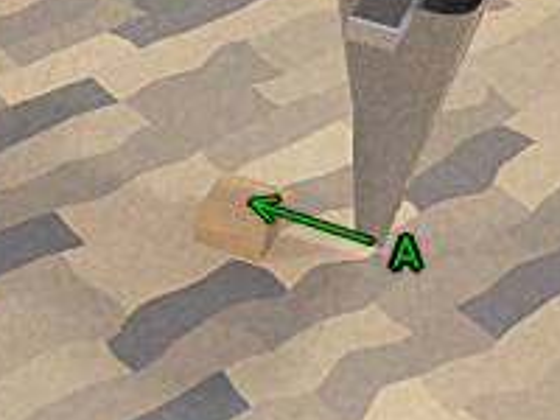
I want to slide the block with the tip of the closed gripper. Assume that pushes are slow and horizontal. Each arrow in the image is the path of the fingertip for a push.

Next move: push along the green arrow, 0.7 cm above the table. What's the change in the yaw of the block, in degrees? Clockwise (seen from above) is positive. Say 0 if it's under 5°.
-28

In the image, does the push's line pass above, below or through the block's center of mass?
Above it

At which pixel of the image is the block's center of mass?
[242, 216]

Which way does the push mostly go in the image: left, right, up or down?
left

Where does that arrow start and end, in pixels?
From [370, 240] to [252, 202]
